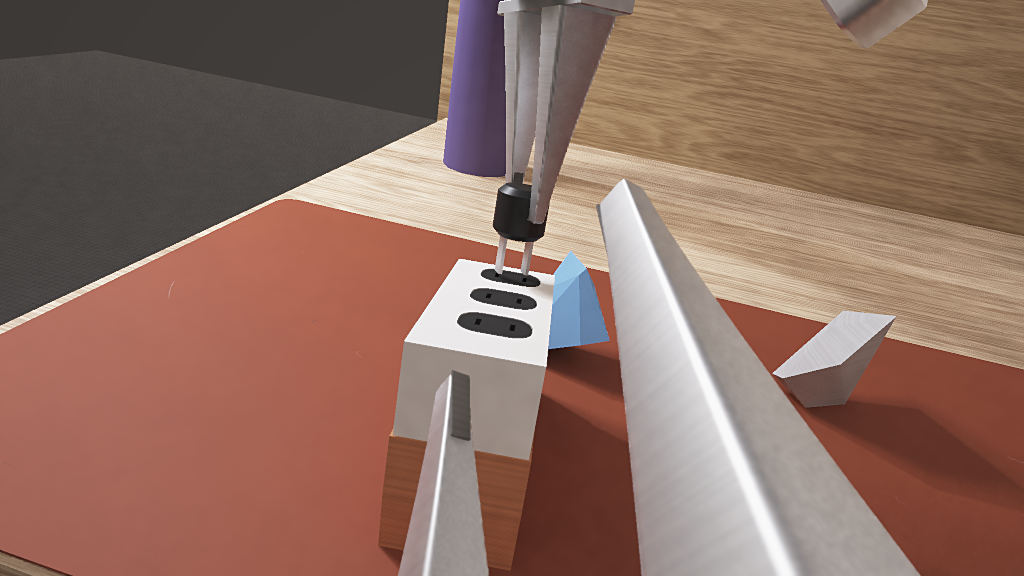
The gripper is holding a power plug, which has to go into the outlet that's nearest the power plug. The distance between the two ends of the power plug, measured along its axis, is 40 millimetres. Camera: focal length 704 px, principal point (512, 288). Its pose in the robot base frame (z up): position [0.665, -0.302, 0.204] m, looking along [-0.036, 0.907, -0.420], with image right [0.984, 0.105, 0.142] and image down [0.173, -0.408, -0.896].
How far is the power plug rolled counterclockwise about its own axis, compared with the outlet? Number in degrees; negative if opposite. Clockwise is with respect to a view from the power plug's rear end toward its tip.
24

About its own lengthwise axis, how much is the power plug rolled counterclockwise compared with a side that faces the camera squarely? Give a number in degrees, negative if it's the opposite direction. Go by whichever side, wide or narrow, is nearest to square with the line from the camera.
21

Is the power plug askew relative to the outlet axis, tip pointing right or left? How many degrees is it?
0°

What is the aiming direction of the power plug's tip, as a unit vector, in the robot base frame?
[0.00, -0.14, -0.99]

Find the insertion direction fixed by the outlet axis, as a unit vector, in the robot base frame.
[0.00, -0.15, -0.99]

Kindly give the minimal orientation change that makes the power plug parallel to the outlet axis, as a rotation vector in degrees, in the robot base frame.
[-1, 0, 0]
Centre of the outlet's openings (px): (510, 277)
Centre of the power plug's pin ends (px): (511, 273)
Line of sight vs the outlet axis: 75°
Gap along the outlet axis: 2 mm
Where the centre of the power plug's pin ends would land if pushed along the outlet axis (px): (510, 277)
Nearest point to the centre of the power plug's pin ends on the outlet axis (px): (511, 273)
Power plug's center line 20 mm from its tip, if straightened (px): (518, 231)
